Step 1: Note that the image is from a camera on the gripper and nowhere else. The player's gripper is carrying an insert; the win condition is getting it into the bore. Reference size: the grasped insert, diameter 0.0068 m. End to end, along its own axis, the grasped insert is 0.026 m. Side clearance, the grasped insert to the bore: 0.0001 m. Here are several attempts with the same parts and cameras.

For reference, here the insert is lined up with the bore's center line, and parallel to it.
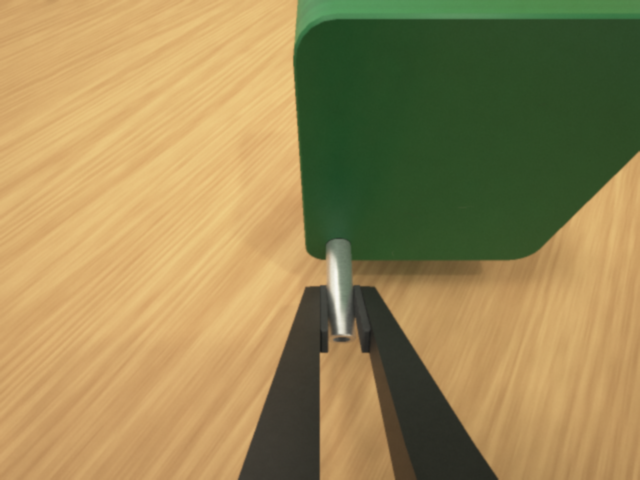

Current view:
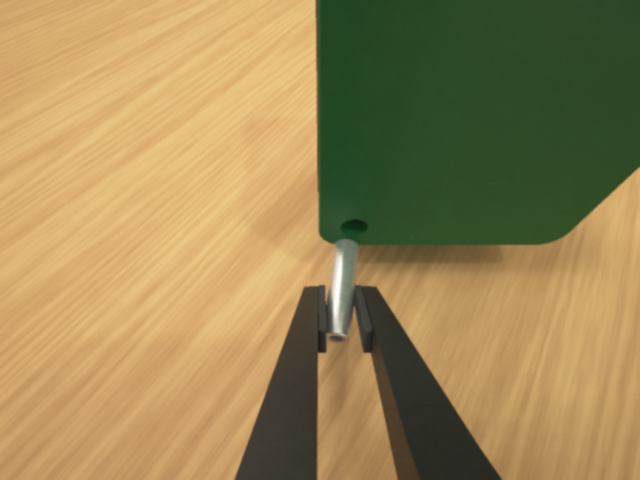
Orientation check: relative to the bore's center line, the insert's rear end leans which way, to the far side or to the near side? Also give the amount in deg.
2° to the near side
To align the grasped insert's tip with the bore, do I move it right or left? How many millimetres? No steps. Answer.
2.3 mm right
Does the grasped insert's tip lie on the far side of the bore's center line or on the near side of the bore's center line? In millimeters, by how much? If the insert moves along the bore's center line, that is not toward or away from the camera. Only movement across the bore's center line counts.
7.8 mm to the far side
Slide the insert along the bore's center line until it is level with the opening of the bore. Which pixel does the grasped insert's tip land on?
[346, 244]

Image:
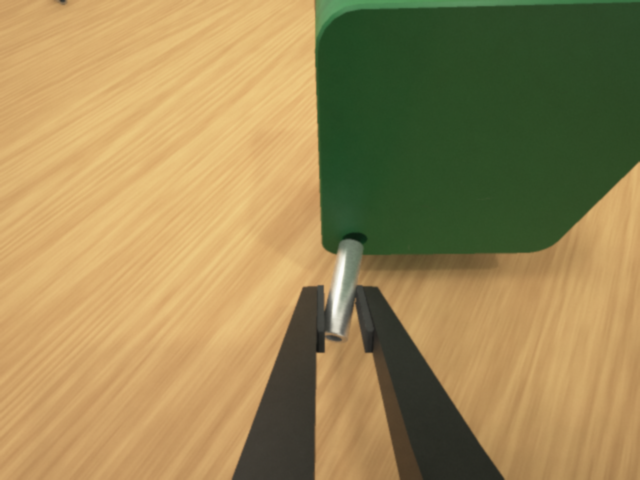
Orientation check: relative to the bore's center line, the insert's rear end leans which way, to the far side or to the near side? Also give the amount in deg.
2° to the near side
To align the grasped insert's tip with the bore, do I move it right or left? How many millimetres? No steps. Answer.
1.1 mm right
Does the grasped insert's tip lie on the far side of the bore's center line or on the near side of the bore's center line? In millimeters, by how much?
0.7 mm to the far side
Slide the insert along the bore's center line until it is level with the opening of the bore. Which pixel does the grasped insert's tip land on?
[350, 241]

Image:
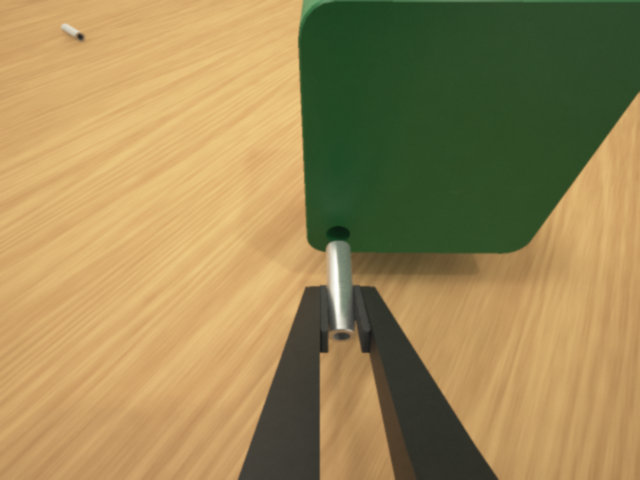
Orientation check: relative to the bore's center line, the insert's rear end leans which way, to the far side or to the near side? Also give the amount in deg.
0°
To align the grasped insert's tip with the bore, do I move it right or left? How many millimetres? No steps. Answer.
0.1 mm right
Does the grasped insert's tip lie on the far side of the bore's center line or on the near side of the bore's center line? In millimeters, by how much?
0.1 mm to the far side
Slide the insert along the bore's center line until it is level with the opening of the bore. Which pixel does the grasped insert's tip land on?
[337, 234]

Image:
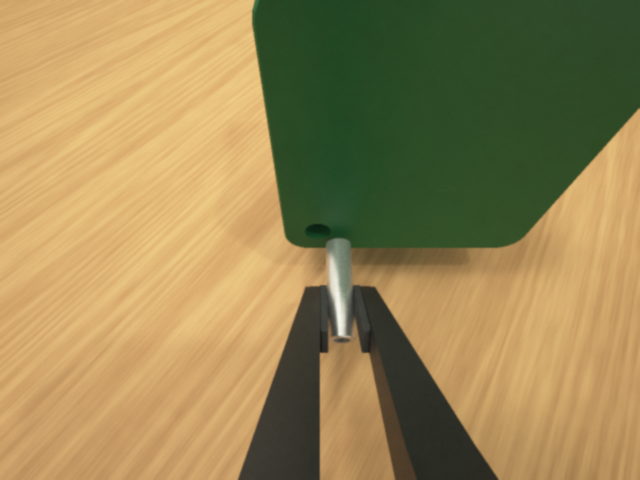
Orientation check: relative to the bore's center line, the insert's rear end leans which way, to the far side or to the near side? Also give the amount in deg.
2° to the far side
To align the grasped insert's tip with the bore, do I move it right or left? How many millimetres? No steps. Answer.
5.6 mm left
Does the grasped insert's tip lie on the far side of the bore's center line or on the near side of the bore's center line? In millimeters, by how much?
3.7 mm to the far side
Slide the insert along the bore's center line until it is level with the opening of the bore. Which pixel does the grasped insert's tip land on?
[338, 238]

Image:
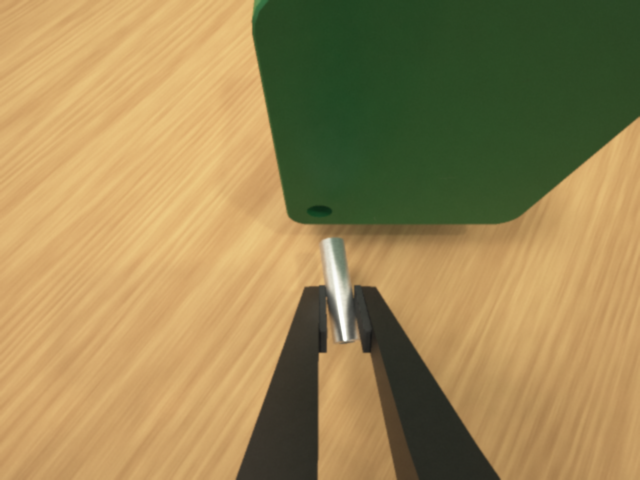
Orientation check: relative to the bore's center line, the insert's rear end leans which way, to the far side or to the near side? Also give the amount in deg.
0°
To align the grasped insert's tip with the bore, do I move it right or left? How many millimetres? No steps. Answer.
3.2 mm left
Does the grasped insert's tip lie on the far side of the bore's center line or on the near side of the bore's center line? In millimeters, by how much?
1.3 mm to the far side
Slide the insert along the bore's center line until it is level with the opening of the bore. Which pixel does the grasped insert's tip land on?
[331, 213]

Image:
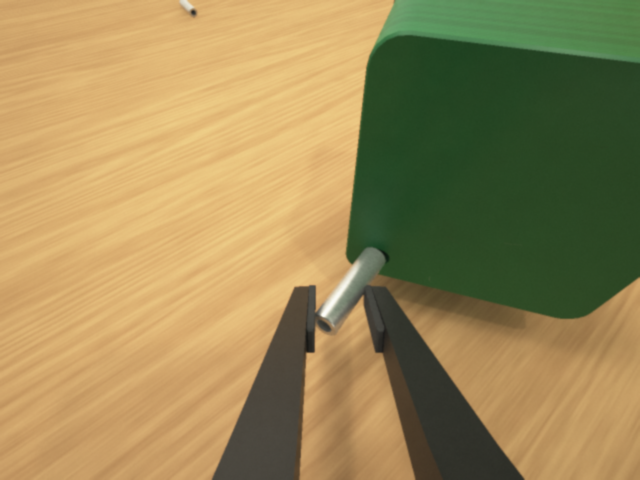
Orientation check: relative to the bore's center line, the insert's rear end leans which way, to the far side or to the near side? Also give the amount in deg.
6° to the near side
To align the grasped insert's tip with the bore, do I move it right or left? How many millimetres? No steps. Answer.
0.8 mm right
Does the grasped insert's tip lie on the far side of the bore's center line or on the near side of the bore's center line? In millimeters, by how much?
1.5 mm to the near side
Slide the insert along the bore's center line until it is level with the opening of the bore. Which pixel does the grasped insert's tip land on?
[375, 253]

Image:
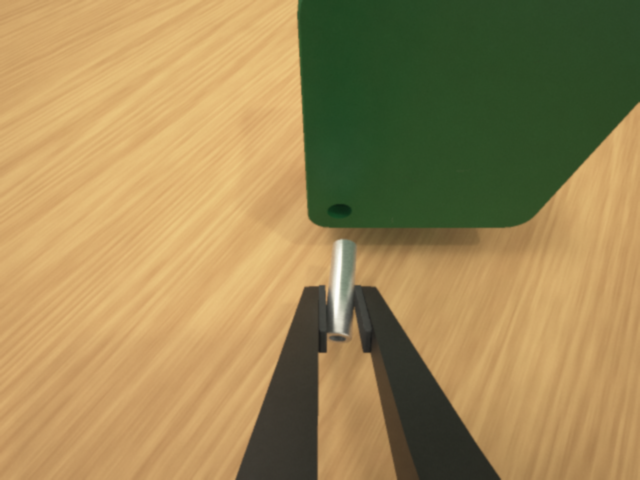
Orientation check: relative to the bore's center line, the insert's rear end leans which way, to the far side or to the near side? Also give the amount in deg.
4° to the near side
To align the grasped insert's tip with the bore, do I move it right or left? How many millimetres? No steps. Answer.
1.1 mm left
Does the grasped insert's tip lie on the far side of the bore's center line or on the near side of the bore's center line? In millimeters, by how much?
3.1 mm to the far side
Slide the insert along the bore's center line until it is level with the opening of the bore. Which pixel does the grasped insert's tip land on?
[343, 217]
